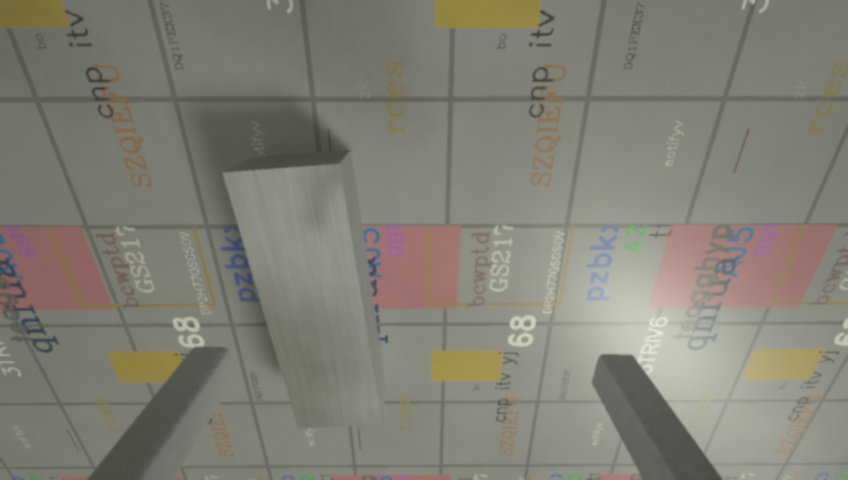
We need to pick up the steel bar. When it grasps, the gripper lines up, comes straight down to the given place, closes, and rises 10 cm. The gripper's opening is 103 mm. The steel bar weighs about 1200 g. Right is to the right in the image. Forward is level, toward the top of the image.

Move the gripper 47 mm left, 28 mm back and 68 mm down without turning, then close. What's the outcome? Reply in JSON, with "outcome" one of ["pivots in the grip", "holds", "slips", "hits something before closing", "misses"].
{"outcome": "holds"}

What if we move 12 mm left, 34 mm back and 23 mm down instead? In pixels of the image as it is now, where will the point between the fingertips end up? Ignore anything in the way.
(385, 392)

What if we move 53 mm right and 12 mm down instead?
(585, 337)

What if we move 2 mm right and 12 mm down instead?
(420, 338)
